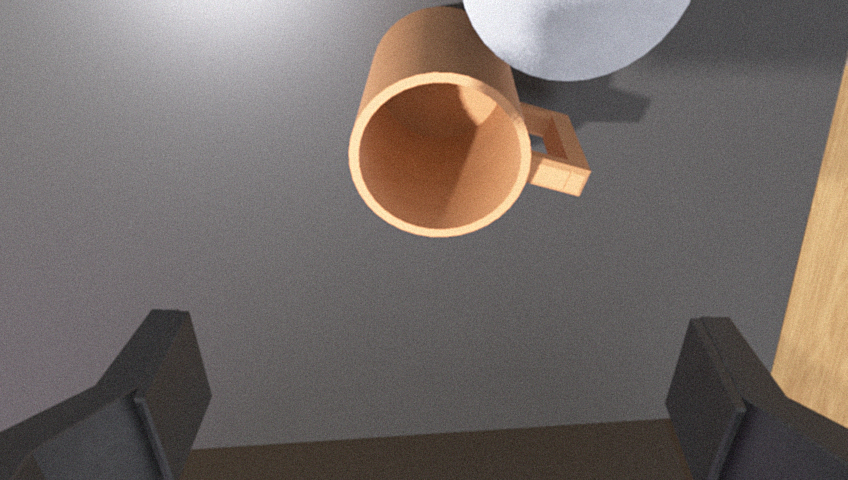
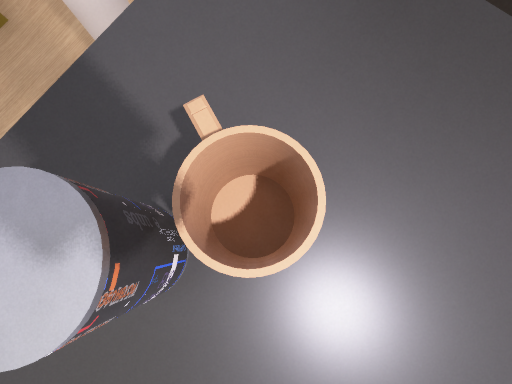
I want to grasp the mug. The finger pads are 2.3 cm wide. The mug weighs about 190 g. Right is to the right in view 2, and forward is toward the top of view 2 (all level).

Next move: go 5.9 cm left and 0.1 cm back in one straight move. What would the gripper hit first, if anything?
Nothing
